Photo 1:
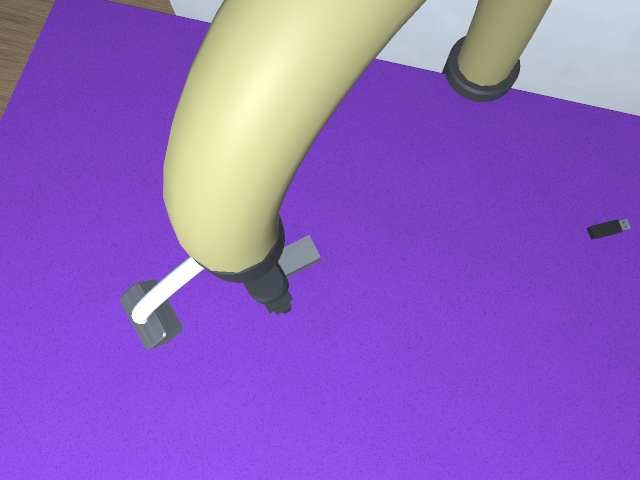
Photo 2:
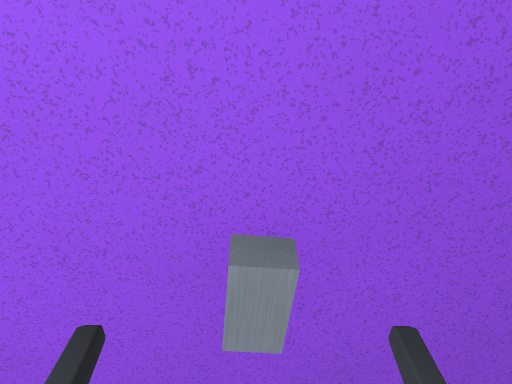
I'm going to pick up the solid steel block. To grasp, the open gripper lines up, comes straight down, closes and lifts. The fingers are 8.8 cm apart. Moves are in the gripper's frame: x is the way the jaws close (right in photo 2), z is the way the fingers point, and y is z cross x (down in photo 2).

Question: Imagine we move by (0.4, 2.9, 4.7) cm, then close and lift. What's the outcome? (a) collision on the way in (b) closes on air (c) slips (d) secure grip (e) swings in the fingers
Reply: d

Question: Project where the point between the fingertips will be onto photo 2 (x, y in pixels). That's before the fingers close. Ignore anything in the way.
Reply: (257, 285)

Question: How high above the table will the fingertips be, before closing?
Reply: 0.9 cm
